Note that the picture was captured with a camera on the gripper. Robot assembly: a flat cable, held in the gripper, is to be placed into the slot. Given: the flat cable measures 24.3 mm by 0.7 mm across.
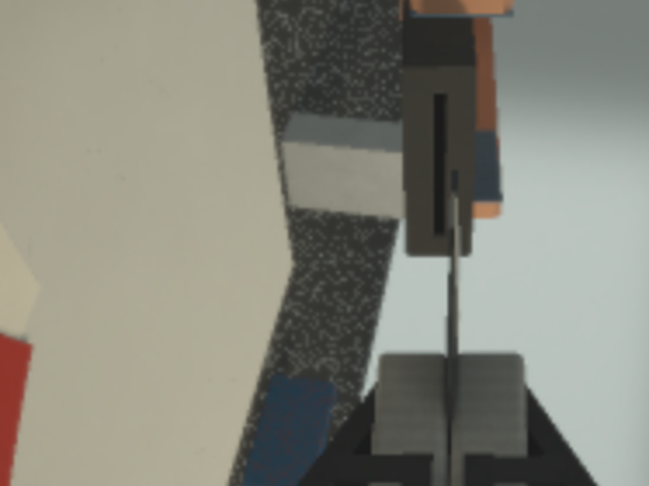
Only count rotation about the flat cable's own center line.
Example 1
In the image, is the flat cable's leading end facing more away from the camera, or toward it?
Away
